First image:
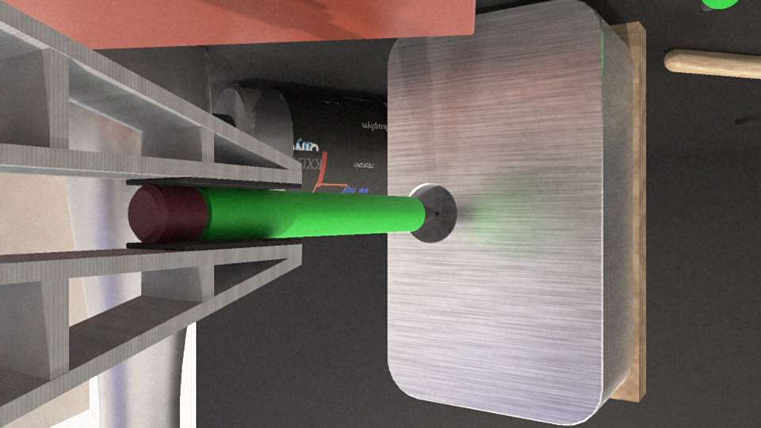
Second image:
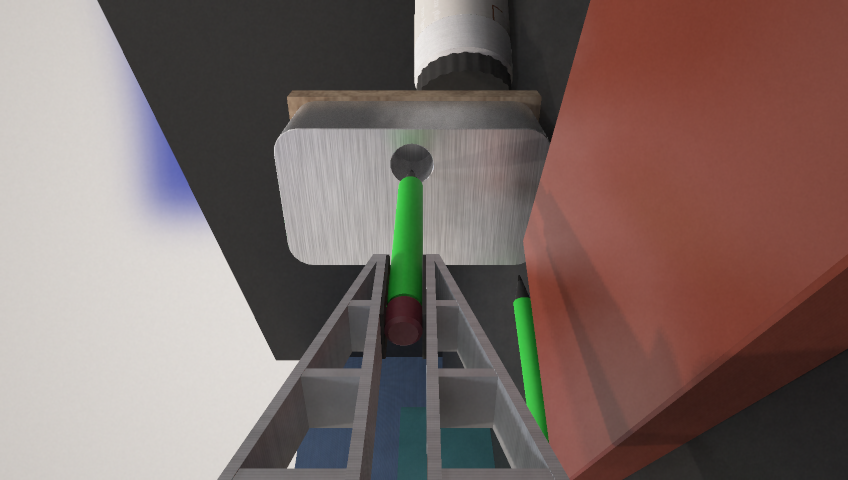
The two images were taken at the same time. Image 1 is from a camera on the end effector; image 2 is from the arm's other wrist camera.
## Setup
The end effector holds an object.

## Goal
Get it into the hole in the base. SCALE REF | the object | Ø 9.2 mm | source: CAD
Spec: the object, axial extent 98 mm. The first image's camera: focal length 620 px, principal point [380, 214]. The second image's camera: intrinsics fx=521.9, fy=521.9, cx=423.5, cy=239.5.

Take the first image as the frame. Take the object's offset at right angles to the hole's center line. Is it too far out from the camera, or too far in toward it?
Too far in toward the camera, 3 mm.
